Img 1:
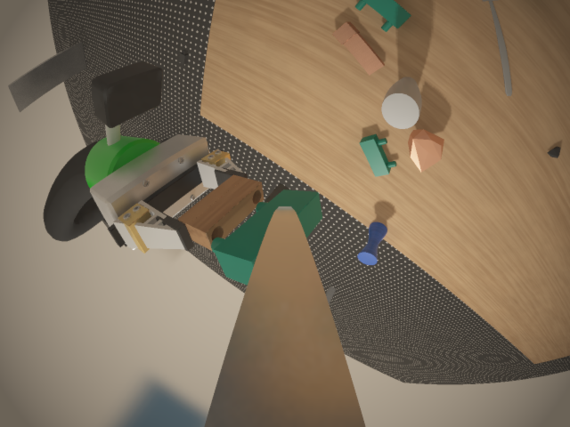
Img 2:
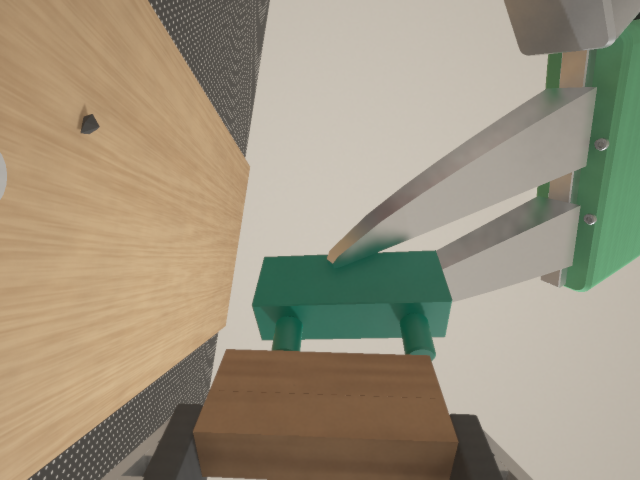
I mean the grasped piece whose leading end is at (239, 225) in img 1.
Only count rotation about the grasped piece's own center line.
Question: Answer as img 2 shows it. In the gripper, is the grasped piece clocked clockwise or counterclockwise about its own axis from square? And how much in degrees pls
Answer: 6 deg clockwise
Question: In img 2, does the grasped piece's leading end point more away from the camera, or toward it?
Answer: Toward
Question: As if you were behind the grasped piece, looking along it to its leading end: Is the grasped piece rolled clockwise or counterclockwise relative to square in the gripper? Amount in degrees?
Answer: 6 deg counterclockwise
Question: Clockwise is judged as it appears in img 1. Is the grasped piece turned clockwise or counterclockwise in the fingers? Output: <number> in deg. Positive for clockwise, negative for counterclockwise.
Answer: -6
